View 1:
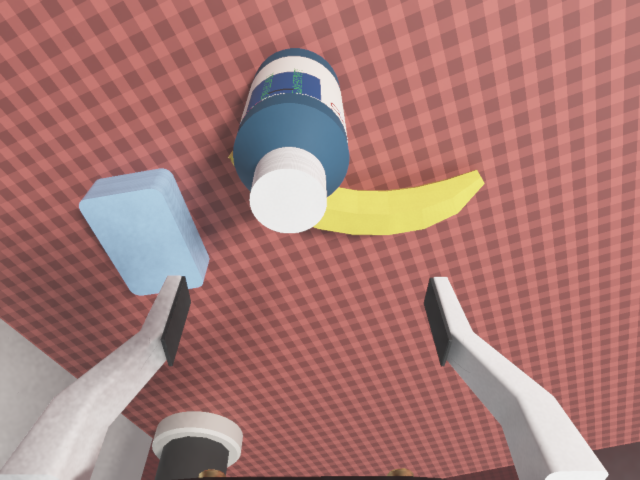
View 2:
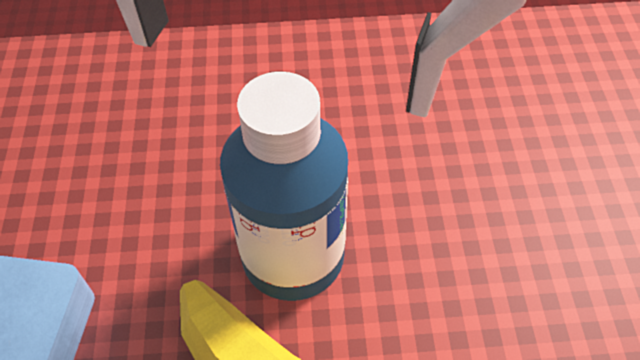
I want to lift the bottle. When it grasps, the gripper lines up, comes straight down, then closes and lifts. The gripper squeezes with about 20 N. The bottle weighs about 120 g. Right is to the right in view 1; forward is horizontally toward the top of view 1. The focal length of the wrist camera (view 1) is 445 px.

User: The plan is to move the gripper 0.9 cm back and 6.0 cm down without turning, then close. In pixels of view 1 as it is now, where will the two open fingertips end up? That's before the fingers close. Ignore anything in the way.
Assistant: (220, 208) and (395, 210)

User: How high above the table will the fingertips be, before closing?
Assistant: 8.2 cm

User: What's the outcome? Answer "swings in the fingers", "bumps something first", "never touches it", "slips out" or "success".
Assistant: slips out

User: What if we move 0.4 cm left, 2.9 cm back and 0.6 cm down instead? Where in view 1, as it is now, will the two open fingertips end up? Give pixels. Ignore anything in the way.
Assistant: (195, 333) and (401, 334)

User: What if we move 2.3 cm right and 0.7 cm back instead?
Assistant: (261, 303) and (490, 304)
